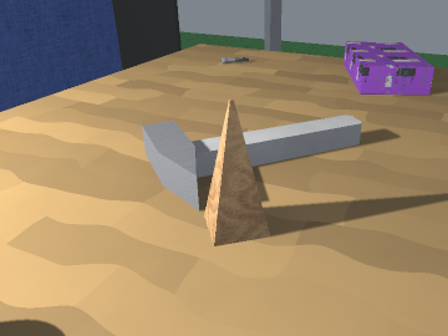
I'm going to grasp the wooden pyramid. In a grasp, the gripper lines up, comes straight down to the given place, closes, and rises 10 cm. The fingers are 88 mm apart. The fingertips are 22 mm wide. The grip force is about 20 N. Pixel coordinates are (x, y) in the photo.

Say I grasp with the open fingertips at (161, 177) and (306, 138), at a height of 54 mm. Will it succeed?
No
